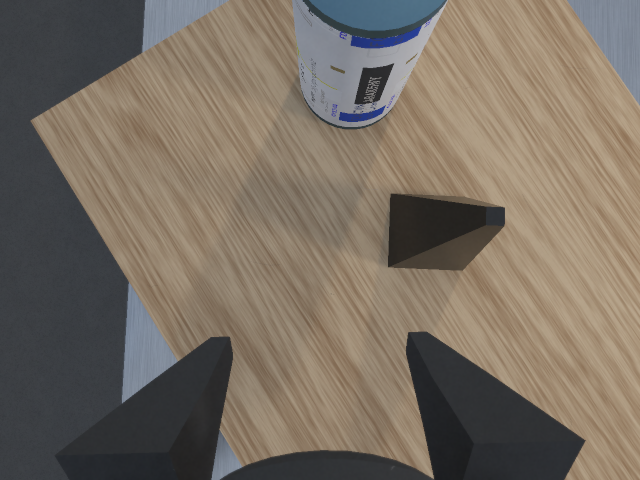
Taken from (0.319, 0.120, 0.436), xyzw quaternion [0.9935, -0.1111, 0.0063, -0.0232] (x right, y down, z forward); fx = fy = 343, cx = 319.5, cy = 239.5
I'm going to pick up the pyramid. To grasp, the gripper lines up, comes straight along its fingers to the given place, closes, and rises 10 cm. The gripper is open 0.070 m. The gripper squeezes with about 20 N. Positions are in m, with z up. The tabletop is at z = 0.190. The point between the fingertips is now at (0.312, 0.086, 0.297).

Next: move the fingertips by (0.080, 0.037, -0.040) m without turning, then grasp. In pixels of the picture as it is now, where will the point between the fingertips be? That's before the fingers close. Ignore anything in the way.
(451, 220)

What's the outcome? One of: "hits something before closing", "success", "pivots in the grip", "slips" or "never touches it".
success

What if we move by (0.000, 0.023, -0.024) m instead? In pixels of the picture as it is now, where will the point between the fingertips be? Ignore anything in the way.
(309, 282)

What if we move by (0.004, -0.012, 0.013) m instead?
(338, 384)

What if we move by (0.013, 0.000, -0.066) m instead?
(340, 310)

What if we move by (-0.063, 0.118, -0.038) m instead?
(151, 129)
